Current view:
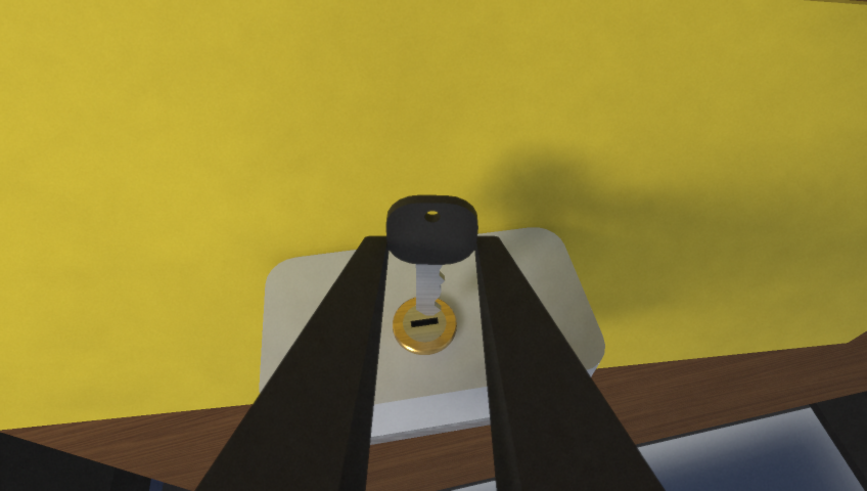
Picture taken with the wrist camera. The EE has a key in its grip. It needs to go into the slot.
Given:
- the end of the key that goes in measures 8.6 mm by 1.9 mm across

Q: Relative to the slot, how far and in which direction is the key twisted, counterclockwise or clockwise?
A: It's twisted 9° clockwise.
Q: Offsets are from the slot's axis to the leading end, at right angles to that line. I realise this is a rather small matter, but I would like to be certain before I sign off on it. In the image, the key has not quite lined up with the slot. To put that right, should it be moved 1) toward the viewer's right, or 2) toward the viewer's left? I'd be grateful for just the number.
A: 2
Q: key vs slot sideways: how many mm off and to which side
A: 1.7 mm, right
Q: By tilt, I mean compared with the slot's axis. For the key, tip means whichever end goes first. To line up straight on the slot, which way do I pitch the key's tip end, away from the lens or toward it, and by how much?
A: Away from the lens, 3°
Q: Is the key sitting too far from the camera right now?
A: No
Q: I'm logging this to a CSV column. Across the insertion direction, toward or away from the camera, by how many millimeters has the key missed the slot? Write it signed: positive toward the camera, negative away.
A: 1.2
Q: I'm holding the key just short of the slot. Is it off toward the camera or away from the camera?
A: It's off toward the camera.
